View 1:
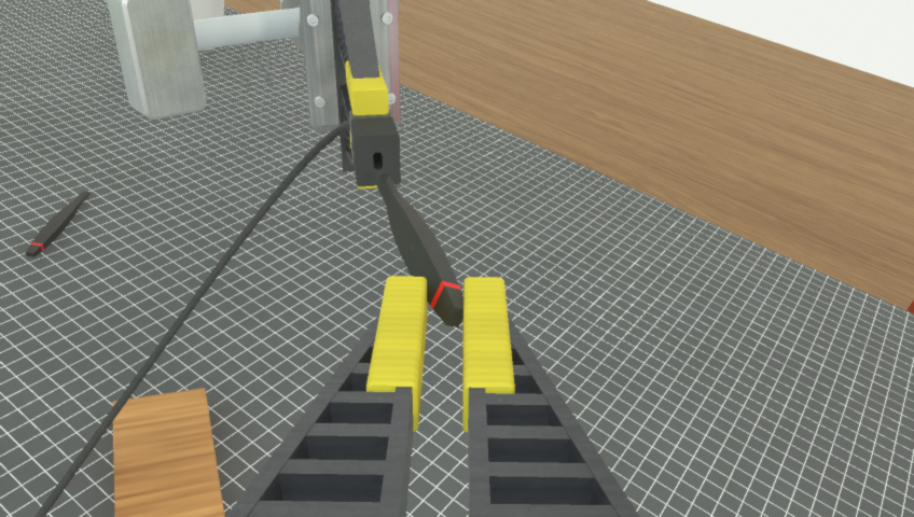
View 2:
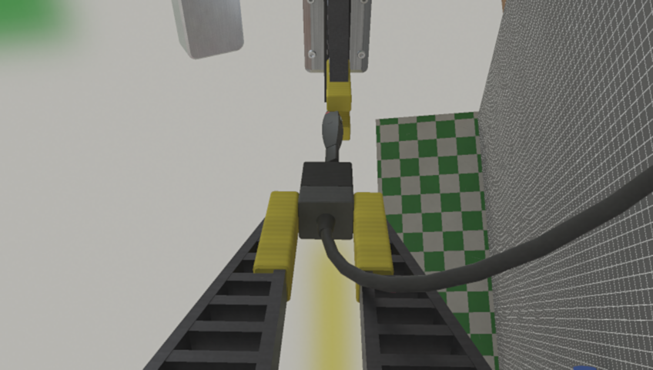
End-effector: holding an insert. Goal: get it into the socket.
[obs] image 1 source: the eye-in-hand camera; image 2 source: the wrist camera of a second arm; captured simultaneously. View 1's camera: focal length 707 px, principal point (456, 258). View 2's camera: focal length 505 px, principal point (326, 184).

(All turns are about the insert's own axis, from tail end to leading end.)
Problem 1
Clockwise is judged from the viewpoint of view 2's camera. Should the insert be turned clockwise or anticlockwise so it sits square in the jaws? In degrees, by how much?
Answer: 25 degrees clockwise
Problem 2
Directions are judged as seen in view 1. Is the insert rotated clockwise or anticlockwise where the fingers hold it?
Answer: Clockwise
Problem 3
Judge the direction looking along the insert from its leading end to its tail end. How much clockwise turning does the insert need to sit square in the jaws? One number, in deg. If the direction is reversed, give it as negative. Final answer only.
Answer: +25
